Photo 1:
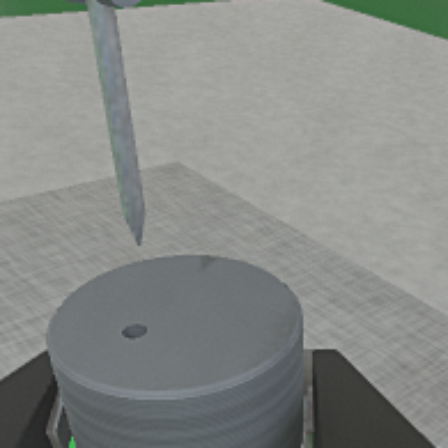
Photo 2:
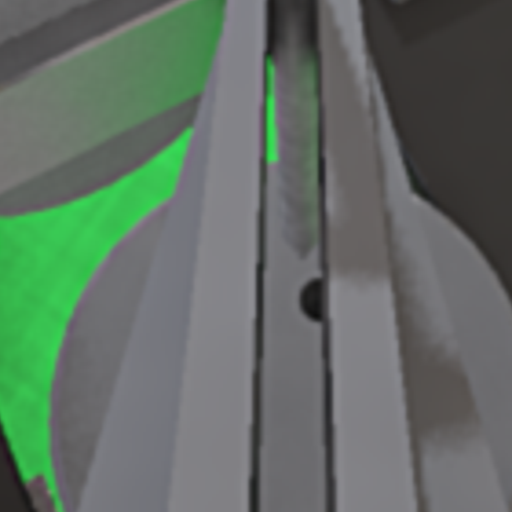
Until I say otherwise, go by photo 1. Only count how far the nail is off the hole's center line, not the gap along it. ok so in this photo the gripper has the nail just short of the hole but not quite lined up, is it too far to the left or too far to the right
too far to the right
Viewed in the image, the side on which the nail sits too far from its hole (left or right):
Right
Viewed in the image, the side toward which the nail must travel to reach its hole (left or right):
Left
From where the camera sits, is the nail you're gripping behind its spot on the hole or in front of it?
Behind
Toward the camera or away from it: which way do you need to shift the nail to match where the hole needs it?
Toward
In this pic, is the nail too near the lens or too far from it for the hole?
Too far
